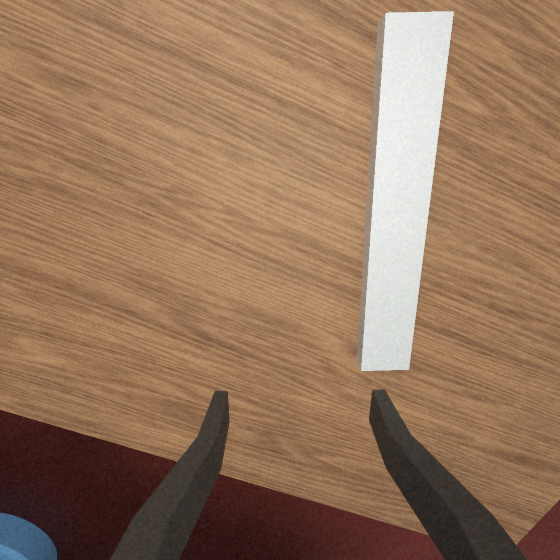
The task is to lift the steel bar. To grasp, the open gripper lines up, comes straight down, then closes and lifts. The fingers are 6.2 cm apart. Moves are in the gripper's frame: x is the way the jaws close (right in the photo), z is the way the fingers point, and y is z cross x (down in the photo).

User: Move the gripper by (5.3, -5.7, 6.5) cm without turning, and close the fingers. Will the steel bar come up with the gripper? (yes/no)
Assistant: yes

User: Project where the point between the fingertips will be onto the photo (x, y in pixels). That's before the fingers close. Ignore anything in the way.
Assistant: (388, 242)

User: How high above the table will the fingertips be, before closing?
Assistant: 0.5 cm

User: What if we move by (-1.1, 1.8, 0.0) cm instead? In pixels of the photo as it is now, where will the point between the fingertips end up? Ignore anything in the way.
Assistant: (275, 439)

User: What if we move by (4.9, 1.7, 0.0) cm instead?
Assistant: (405, 436)

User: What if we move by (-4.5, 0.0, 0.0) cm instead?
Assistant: (195, 407)

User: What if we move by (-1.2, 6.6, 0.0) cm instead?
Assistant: (274, 513)
